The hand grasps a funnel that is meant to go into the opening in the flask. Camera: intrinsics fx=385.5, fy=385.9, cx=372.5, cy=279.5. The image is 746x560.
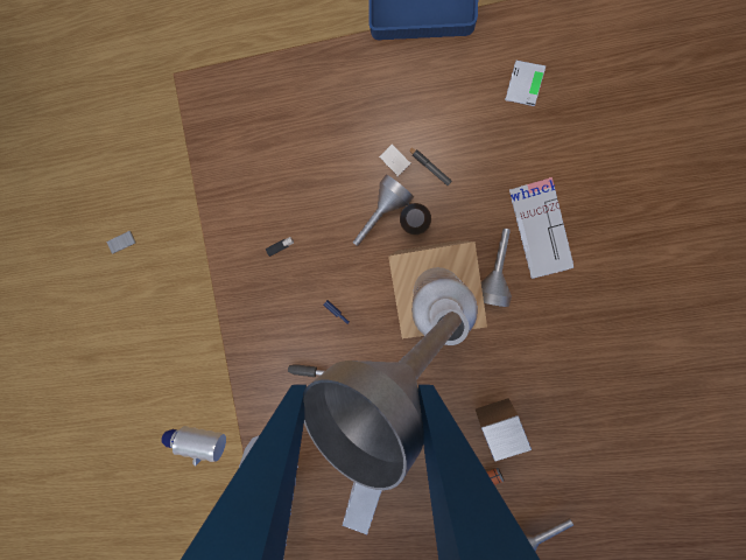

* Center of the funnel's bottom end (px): (453, 319)
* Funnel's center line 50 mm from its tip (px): (393, 386)
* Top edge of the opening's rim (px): (450, 314)
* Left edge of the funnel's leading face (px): (445, 317)
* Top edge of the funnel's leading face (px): (452, 311)
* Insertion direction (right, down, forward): [0.12, -0.11, 0.99]
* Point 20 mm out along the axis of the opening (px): (454, 338)
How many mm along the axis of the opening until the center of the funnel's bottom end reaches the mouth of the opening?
Unclear from nearly end-on: about 0 to 19 mm. A look from the side would help.
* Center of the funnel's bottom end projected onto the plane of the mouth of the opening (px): (451, 313)
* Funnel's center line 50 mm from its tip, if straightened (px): (468, 354)
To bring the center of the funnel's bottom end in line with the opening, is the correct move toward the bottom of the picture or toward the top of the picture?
Down
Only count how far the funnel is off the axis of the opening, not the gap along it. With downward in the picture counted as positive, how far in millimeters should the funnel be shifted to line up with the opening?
+6 mm
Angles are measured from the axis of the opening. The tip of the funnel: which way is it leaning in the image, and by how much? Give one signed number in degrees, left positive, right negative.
-27°
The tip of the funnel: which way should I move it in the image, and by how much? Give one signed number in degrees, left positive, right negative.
27°
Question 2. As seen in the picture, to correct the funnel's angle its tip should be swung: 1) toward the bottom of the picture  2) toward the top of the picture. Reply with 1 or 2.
1
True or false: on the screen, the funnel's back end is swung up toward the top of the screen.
False
